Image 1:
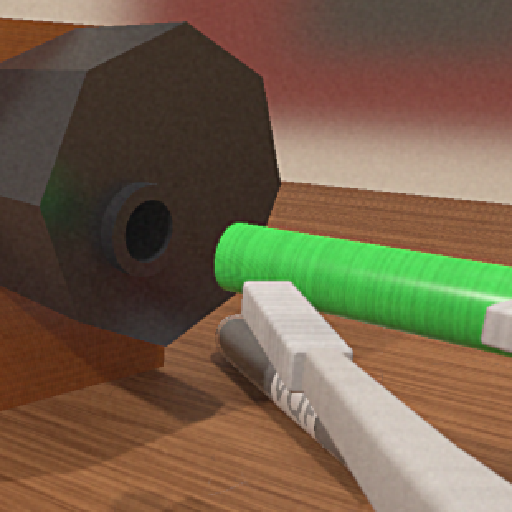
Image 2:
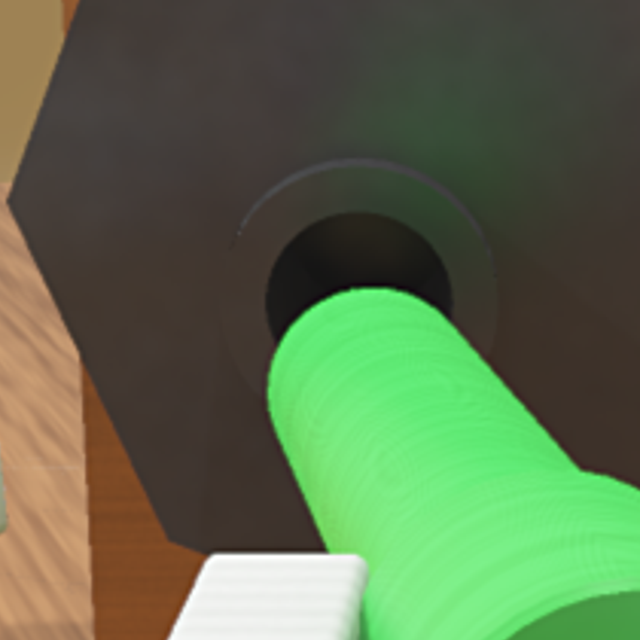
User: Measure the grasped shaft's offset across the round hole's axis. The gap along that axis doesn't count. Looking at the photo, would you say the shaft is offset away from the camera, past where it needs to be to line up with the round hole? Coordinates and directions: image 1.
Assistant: Yes
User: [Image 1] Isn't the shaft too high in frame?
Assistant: No
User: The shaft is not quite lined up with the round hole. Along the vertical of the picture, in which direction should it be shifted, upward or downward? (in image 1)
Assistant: Upward
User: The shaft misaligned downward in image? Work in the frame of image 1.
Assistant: Yes
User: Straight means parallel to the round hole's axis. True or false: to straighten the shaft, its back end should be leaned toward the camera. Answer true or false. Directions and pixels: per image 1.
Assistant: true
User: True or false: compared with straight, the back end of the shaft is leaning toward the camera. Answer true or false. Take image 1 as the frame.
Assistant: false
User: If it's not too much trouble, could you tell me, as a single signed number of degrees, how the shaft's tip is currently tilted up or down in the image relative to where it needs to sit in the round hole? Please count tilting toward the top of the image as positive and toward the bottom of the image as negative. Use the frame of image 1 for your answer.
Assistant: -3°
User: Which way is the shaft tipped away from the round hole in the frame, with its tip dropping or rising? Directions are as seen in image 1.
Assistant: dropping
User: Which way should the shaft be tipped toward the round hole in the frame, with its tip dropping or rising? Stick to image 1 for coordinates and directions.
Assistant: rising
